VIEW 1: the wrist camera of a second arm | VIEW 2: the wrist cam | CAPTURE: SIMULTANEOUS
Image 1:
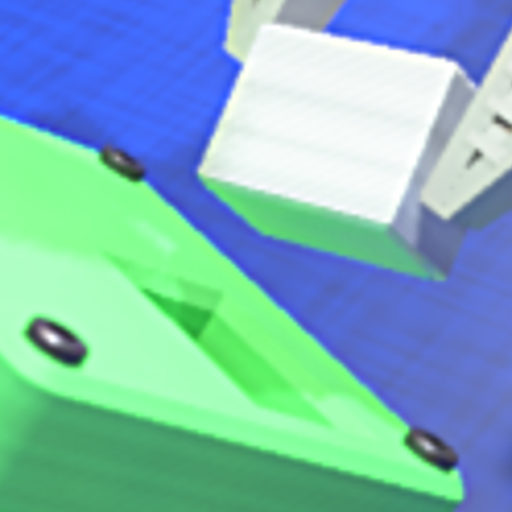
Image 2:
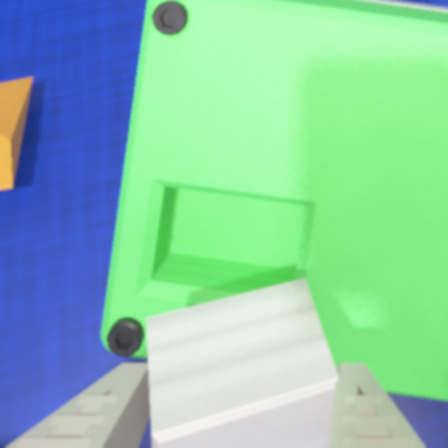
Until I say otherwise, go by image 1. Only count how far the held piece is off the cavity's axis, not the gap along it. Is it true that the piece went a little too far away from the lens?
Yes

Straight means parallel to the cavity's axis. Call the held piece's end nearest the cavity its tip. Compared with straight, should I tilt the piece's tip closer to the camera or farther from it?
Farther from the camera.

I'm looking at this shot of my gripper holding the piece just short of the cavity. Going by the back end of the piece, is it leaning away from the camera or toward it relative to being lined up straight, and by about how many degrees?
Away from the camera, 23°

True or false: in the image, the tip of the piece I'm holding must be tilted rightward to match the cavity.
False

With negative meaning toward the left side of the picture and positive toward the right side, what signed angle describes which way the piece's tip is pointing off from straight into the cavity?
+10°
